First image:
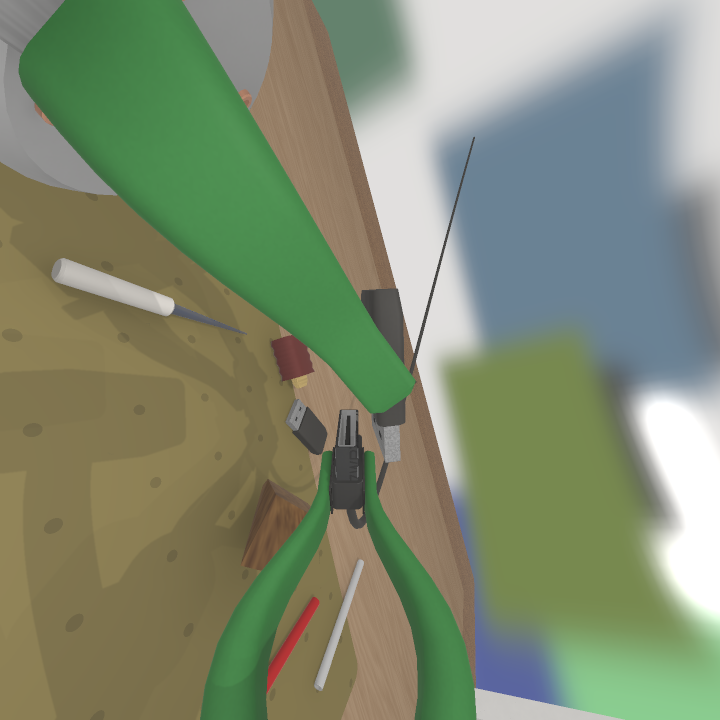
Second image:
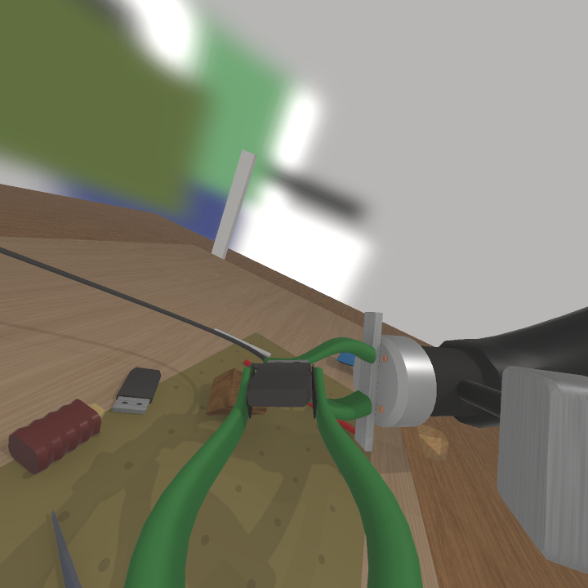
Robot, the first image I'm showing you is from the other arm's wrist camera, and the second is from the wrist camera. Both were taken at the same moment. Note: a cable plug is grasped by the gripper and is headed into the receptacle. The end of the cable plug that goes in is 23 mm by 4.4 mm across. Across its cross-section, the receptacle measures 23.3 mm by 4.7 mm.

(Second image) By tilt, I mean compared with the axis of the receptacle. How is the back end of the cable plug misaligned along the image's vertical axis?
Tilted down

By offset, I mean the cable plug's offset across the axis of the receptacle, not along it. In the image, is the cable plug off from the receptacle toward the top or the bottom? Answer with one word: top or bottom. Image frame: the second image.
top

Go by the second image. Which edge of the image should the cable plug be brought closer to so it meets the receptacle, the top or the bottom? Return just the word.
bottom

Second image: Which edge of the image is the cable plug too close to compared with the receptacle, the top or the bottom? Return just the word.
top

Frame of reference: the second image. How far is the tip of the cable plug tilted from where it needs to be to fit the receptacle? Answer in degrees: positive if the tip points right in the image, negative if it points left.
+5°

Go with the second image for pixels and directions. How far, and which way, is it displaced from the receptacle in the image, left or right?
12.4 mm right

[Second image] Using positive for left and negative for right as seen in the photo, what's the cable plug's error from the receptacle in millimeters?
-12.4 mm

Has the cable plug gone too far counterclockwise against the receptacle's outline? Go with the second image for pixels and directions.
Yes

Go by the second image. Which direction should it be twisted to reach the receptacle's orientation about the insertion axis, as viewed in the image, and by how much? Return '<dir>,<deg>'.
clockwise,7

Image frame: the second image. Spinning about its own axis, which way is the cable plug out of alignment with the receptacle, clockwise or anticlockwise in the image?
It's out anticlockwise.
